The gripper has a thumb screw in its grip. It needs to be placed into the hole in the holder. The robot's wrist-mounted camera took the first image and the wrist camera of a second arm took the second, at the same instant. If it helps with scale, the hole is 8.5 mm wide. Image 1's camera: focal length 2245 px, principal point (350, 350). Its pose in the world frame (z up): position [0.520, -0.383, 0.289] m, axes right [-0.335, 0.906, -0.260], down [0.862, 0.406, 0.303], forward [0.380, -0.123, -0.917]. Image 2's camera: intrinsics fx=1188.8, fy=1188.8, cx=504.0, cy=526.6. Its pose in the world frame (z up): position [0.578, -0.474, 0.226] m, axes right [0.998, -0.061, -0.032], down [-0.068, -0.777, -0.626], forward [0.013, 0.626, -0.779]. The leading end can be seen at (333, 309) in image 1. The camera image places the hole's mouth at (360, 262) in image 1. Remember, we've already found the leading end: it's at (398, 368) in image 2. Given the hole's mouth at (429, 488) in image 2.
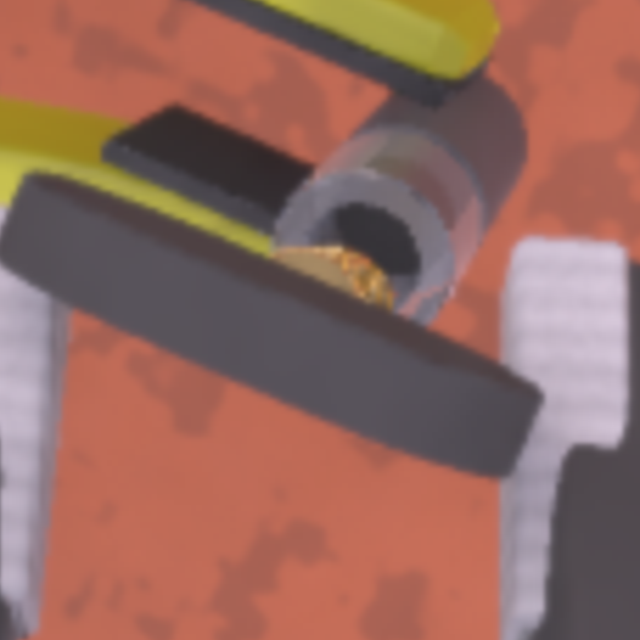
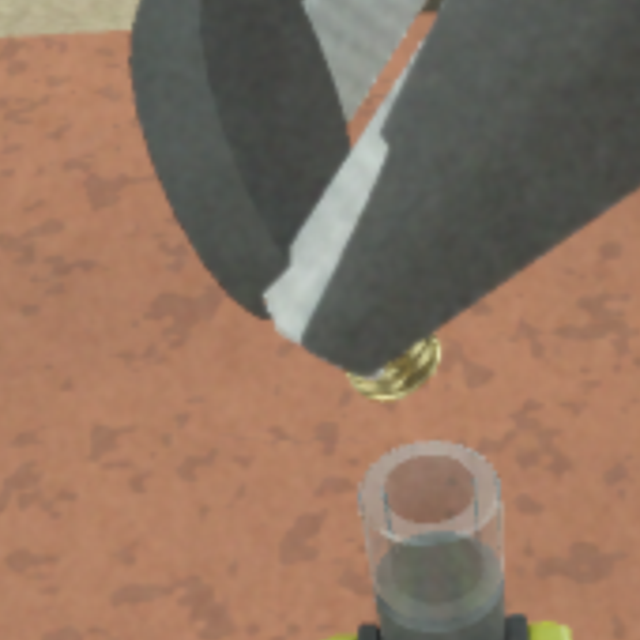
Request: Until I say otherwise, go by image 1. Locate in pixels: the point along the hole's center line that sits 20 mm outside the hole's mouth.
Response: (288, 358)
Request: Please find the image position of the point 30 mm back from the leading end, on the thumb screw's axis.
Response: (250, 324)
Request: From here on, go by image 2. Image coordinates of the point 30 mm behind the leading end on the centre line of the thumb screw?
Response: (214, 42)
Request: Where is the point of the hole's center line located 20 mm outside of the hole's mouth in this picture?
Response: (411, 312)
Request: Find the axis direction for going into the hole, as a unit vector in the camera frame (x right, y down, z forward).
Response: [0.02, 0.66, 0.75]
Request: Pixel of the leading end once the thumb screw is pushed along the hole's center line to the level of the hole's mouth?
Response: (412, 482)
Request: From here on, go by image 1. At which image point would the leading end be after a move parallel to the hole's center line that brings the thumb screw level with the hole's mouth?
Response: (379, 247)
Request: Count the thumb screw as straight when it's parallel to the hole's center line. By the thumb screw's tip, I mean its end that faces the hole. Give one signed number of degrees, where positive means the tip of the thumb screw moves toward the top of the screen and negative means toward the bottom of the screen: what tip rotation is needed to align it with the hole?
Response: 17.2
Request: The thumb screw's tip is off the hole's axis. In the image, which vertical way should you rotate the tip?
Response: Up
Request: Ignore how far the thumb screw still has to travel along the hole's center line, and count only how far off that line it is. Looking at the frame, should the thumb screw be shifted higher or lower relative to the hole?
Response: Lower
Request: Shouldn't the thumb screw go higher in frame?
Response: No
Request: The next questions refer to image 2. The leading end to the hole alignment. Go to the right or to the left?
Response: right
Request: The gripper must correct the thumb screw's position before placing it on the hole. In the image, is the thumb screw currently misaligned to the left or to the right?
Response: To the left
